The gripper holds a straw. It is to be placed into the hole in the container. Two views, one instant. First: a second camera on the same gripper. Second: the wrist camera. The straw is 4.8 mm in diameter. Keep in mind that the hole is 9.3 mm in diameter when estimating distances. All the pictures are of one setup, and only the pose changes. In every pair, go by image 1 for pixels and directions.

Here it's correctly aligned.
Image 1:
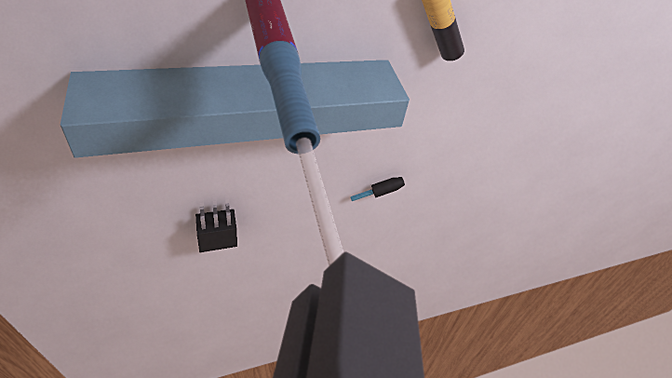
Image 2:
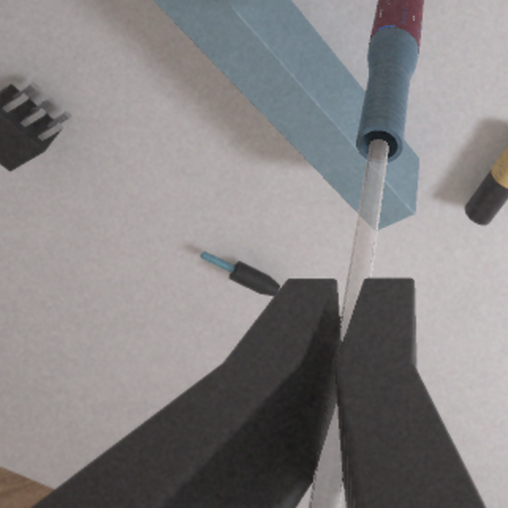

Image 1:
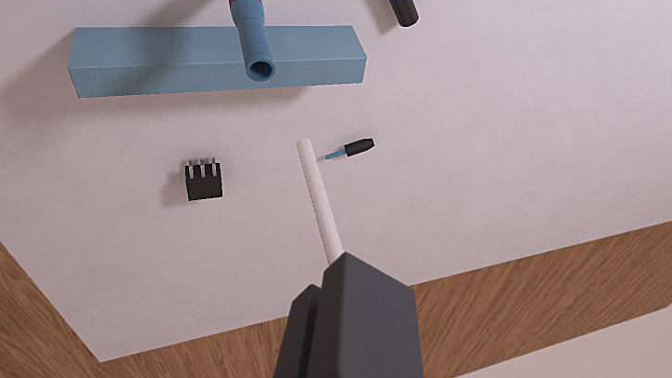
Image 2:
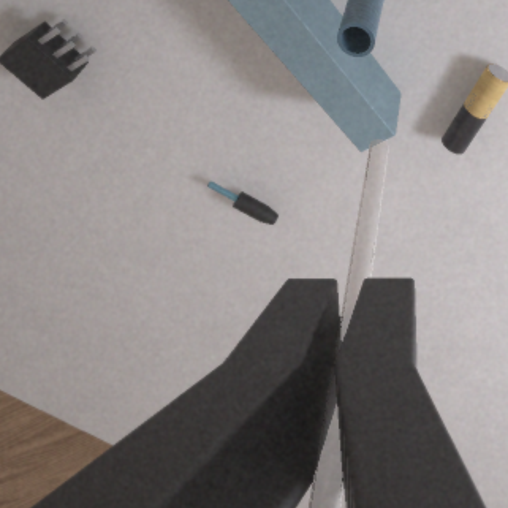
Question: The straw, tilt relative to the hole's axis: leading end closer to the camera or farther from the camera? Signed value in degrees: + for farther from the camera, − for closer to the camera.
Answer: 0
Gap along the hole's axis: 54.9 mm

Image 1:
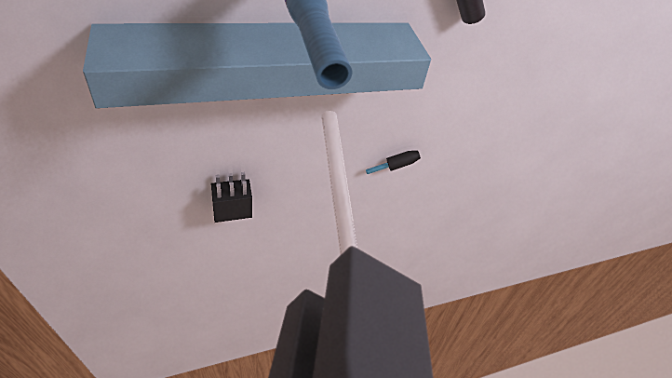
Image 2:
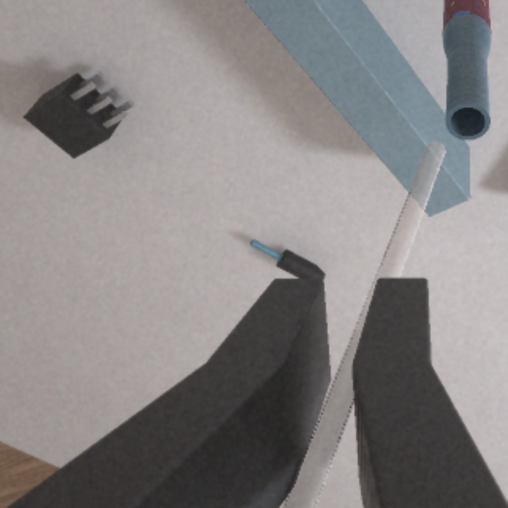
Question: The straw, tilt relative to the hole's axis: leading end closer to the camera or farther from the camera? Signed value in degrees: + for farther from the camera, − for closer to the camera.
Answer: -8
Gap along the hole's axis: 11.6 mm

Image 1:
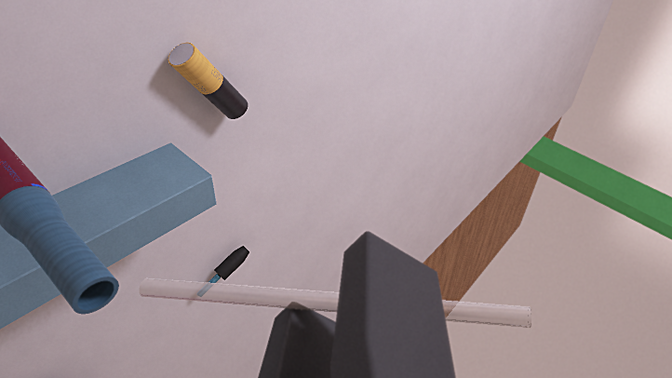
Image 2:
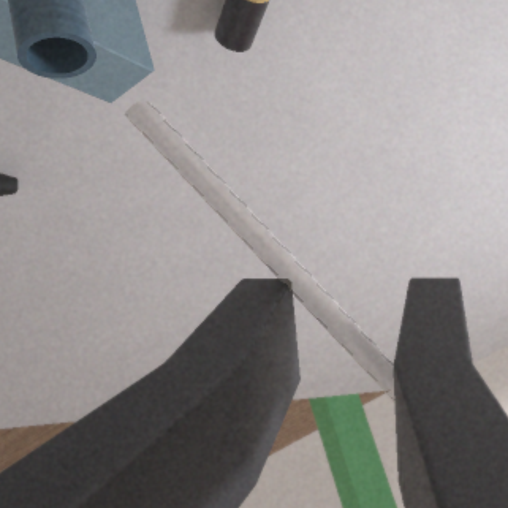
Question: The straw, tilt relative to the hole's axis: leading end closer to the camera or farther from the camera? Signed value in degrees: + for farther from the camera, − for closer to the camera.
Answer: +4
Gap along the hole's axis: 11.4 mm
